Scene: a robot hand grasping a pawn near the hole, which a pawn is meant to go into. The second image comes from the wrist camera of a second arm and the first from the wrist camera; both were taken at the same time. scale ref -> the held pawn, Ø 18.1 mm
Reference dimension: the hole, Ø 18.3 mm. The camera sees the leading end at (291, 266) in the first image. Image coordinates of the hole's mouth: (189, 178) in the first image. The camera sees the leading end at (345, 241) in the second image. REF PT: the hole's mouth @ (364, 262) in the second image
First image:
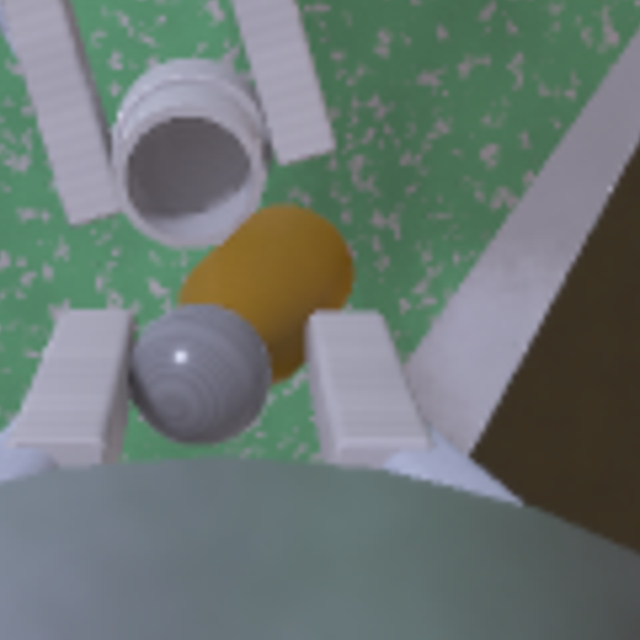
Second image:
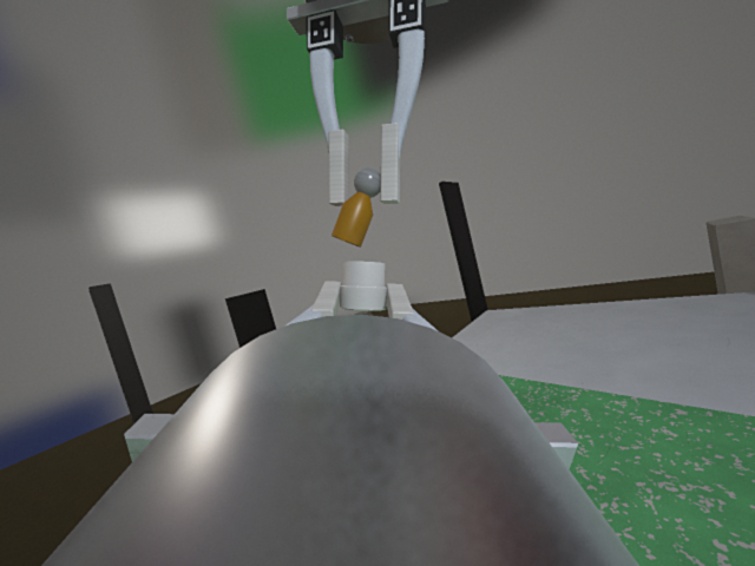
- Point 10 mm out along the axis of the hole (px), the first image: (187, 201)
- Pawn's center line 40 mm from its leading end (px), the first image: (182, 394)
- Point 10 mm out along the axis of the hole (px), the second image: (365, 243)
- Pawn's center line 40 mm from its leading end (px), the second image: (371, 174)
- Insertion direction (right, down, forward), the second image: [-0.04, 1.00, 0.01]
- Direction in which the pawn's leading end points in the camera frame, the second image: [-0.37, 0.93, 0.09]
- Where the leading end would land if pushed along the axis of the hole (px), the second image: (345, 263)
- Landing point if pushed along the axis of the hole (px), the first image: (287, 235)
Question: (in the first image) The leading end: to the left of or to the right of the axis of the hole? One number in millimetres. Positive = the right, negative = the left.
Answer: 14.0
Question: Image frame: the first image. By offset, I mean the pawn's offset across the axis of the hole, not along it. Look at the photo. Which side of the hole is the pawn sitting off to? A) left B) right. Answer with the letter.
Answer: B
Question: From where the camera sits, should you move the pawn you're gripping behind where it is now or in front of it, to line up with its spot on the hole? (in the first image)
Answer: In front
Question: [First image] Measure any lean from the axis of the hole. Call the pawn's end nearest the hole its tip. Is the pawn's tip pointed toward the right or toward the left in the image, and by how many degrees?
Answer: Toward the right, 20°
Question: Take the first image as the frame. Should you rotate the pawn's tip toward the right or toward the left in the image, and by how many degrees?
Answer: Toward the left, 20°
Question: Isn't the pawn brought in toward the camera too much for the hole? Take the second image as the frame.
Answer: No
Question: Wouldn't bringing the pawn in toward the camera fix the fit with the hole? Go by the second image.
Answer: Yes
